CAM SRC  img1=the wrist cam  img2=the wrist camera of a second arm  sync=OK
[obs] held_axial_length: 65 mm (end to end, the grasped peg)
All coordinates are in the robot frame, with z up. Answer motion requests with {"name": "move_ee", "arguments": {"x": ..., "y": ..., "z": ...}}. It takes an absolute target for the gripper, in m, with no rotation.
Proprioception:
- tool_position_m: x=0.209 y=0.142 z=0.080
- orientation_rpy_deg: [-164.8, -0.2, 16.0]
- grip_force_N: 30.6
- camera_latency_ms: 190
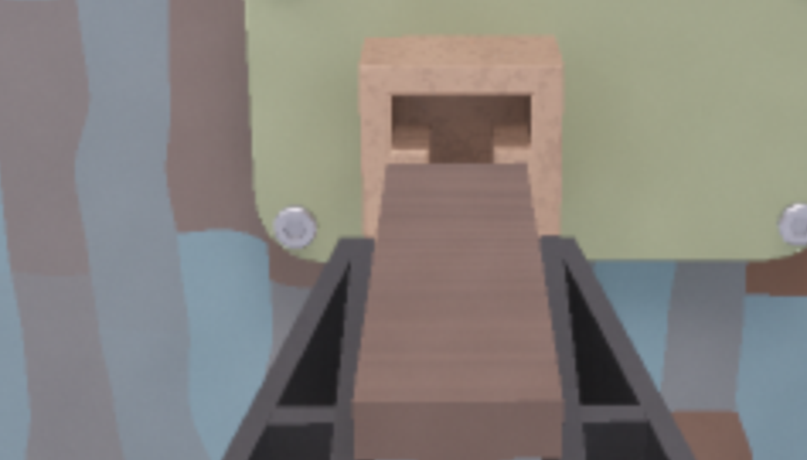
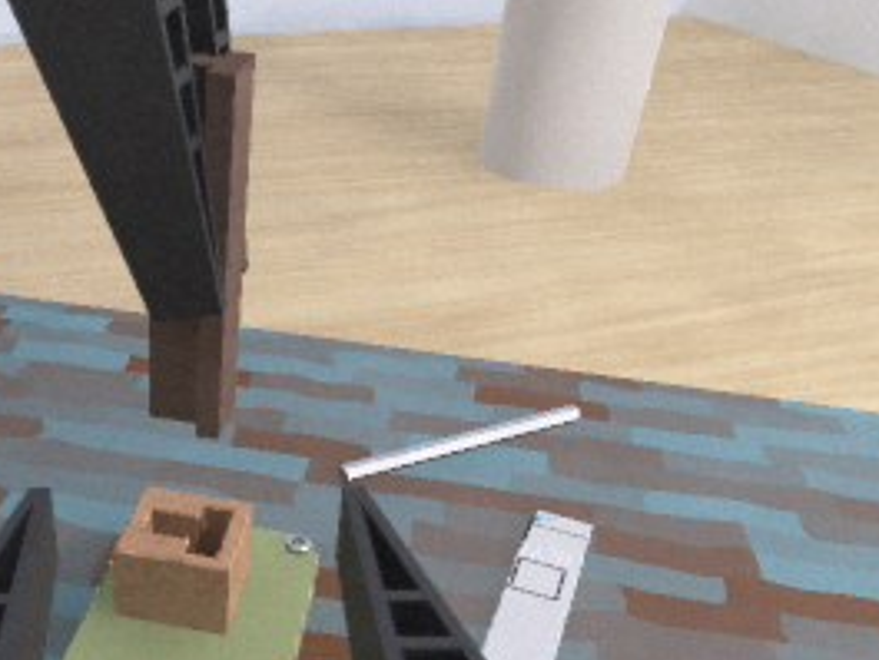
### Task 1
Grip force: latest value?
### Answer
30.6 N
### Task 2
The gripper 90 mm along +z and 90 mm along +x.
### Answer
{"name": "move_ee", "arguments": {"x": 0.299, "y": 0.142, "z": 0.170}}
